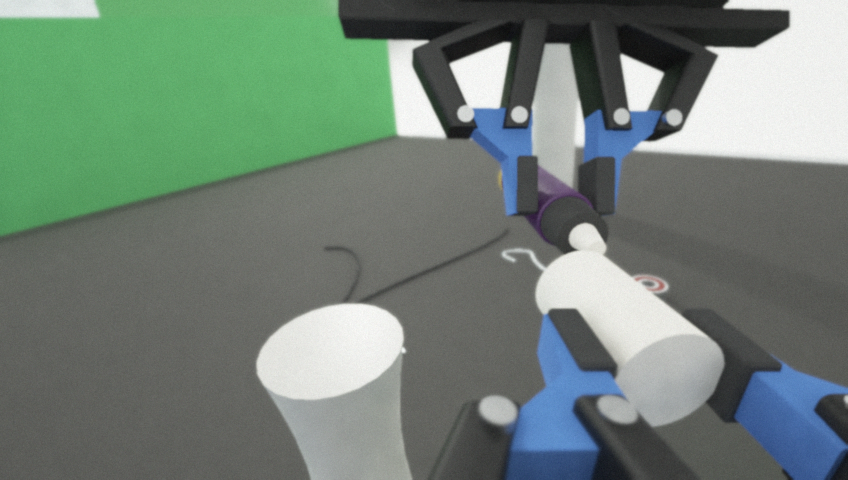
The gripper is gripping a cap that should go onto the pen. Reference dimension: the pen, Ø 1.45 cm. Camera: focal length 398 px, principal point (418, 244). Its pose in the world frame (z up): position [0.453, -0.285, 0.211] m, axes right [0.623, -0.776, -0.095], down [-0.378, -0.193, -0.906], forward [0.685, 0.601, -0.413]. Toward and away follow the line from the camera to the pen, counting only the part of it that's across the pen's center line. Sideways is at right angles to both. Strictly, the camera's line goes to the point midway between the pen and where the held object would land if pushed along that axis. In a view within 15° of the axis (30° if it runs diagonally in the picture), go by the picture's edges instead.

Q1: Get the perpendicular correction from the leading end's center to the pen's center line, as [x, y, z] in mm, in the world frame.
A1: [4.0, -4.4, 7.9]

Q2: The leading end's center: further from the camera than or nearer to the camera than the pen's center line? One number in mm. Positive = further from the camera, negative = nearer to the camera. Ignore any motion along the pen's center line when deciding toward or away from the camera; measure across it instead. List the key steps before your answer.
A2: Leading end at (575, 287), pen at (596, 249)
Gap along the axis ≈ 3.2 mm
Pushed straight on, it lands at (570, 280)
Its miss has a component of 8.4 px further from the camera
Scale that way ≈ 3.53 px/mm
Offset = 8.4 / 3.53 = 2.4 mm
So: 2.4

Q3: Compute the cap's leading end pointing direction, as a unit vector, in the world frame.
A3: [0.70, 0.72, -0.01]

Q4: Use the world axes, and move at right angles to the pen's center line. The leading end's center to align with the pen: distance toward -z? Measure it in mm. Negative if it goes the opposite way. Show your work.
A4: Move to the right ≈ 9.7 mm, along [0.51, -0.58, 0.63]
Move further from the camera ≈ -2.4 mm, along [0.39, -0.49, -0.77]
z: 9.7 × 0.63 + -2.4 × -0.77 = 8.0 mm
So: -8.0

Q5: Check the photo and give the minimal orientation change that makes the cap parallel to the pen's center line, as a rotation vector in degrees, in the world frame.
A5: [-1, 1, -5]

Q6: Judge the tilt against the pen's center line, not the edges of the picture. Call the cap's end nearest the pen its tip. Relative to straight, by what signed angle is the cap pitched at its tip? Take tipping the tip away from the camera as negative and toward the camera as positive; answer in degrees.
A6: +4°

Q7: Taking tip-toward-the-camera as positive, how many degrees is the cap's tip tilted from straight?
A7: 4 degrees
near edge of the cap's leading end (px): (551, 262)
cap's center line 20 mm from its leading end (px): (624, 338)
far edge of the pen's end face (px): (602, 255)
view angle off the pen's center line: 34 deg
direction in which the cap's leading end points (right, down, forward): [-0.12, -0.39, 0.91]
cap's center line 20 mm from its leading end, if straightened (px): (614, 338)
